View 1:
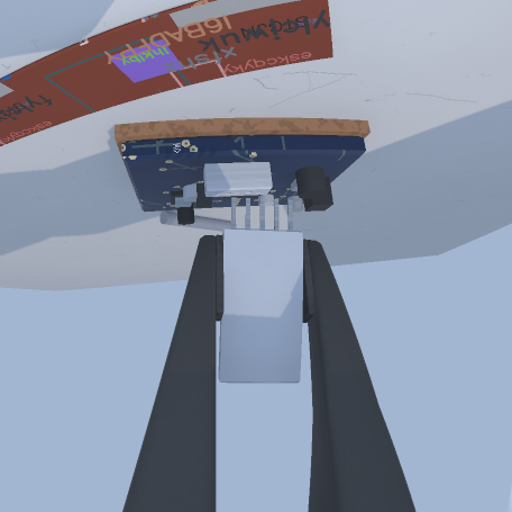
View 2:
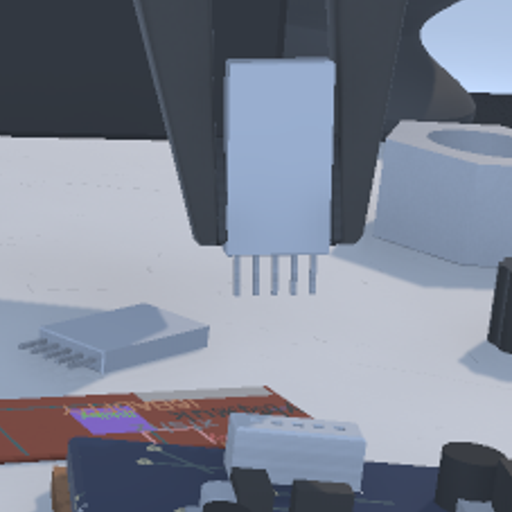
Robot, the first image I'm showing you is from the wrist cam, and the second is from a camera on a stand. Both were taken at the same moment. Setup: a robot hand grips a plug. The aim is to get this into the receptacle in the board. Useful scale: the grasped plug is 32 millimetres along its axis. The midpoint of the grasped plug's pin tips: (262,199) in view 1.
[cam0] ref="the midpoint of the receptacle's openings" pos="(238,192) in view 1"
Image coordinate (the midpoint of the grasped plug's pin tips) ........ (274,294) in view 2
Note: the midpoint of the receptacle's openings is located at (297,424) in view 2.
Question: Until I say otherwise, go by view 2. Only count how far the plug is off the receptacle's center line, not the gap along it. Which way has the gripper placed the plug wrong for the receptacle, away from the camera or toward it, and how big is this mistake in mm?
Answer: Away from the camera, 24.8 mm.
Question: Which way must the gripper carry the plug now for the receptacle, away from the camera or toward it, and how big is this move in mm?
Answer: Toward the camera, 24.8 mm.
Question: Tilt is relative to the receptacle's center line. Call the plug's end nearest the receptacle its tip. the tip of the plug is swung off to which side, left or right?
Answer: right
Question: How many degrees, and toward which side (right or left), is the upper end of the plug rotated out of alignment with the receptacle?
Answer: 6° to the left
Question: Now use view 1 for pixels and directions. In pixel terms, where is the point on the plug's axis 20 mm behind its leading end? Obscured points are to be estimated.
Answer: (261,313)
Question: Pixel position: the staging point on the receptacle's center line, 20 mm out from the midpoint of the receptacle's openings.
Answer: (245,274)
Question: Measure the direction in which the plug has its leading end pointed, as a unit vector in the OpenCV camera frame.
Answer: [0.04, -0.99, 0.12]
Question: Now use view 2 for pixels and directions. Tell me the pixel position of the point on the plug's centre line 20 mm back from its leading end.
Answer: (277,148)
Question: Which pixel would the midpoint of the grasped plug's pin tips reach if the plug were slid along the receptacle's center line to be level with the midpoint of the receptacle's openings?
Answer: (266,357)
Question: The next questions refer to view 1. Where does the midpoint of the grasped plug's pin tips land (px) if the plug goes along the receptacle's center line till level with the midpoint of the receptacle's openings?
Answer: (256,152)
